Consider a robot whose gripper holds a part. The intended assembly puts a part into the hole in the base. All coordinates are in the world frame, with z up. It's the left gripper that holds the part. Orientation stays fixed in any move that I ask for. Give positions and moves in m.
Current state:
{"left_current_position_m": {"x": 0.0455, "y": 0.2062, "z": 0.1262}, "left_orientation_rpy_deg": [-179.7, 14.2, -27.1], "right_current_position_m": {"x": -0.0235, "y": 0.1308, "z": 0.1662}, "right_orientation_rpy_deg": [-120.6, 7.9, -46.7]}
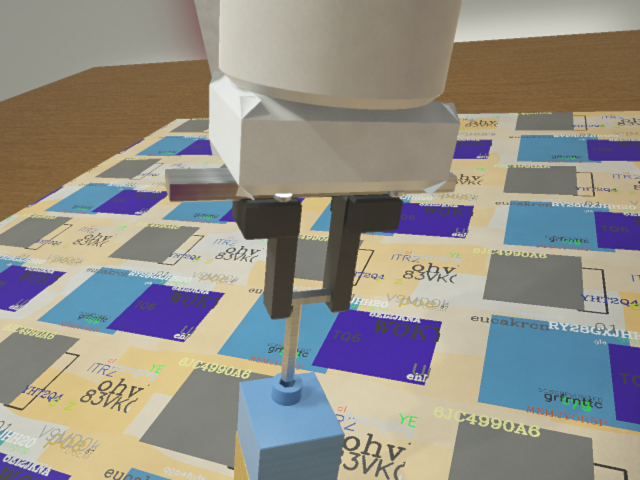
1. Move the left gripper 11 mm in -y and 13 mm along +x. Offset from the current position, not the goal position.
{"x": 0.0130, "y": -0.0110, "z": 0.0000}
